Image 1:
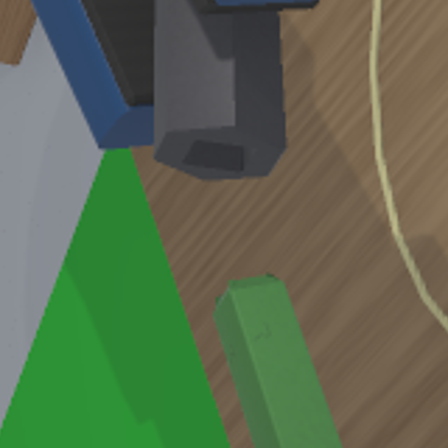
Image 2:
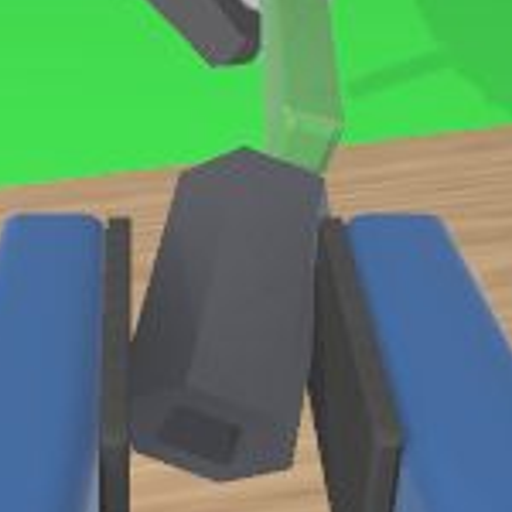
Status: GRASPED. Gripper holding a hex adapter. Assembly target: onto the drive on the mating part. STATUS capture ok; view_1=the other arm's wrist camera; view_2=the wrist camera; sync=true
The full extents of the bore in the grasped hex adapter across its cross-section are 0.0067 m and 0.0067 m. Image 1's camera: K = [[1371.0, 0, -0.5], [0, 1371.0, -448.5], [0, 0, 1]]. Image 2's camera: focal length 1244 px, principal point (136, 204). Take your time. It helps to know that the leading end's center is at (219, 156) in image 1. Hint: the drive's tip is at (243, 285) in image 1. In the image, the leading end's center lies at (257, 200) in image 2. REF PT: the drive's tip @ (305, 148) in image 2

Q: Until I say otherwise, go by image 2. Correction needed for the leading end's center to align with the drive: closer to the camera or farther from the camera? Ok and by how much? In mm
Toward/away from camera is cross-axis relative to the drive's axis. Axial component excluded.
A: Farther, 2.2 mm
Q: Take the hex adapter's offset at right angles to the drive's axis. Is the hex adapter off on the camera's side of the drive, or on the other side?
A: the camera's side
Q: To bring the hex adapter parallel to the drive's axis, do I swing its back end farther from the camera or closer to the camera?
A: Closer
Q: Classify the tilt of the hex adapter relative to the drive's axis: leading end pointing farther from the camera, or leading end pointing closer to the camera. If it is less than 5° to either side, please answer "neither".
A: Closer
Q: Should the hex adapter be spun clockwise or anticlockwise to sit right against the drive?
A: anticlockwise
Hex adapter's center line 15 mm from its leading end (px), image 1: (216, 25)
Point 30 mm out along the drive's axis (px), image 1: (156, 25)
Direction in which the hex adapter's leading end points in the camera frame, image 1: [-0.09, 0.70, -0.71]
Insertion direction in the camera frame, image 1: [0.22, 0.66, -0.72]
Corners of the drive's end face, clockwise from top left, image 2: (288, 120), (339, 133), (321, 175), (271, 162)
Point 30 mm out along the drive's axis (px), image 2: (322, 357)
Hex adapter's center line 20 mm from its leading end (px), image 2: (214, 389)
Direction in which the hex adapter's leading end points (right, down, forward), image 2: [0.23, -0.76, 0.61]
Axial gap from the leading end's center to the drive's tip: 11.4 mm
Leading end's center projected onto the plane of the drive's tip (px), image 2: (255, 132)
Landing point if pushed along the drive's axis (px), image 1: (256, 264)
